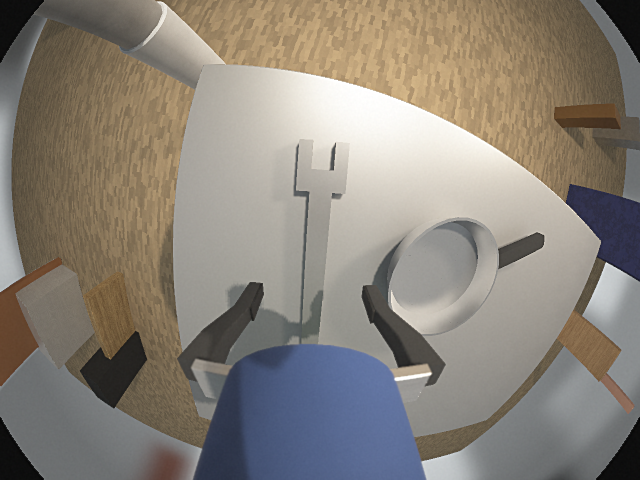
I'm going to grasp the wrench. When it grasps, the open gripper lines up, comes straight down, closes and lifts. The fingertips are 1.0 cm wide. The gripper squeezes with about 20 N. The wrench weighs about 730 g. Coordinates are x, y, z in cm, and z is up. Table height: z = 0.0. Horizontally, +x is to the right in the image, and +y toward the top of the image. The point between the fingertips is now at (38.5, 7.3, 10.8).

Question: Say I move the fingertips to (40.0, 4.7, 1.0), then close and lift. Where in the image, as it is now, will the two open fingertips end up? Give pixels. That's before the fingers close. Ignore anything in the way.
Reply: (296, 265) and (357, 266)

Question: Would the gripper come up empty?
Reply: No.

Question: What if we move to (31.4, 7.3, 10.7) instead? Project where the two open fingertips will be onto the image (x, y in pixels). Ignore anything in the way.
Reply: (178, 283) and (260, 290)

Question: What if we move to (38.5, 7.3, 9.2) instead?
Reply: (267, 278) and (358, 280)
